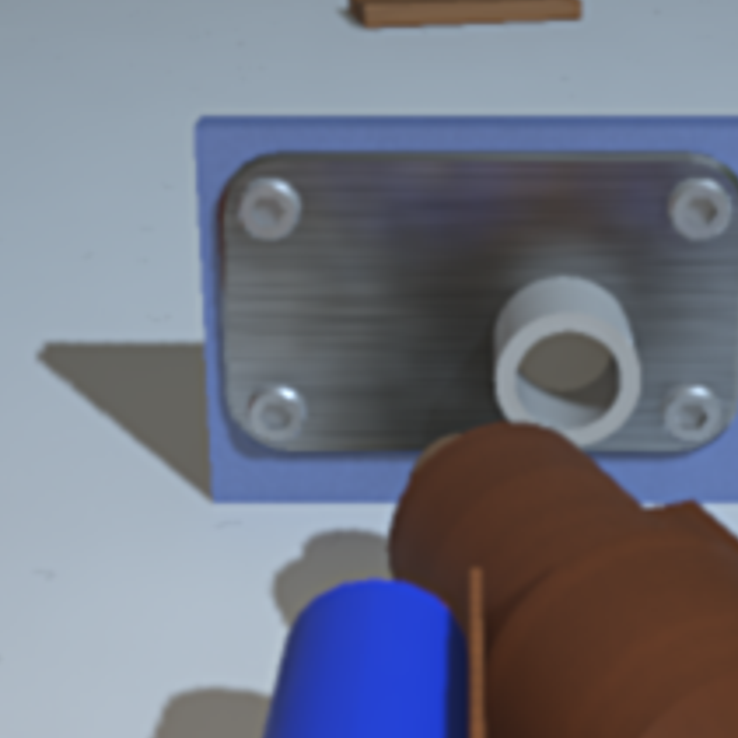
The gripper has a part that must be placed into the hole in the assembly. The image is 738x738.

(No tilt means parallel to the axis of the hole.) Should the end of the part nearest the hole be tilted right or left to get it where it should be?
right

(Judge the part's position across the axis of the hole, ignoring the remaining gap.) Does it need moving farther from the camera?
No.

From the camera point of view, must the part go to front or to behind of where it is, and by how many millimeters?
To front, 4.0 mm

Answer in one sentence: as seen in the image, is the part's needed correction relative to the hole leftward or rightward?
Its needed correction is rightward.

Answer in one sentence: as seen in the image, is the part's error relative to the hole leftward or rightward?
Its error is leftward.
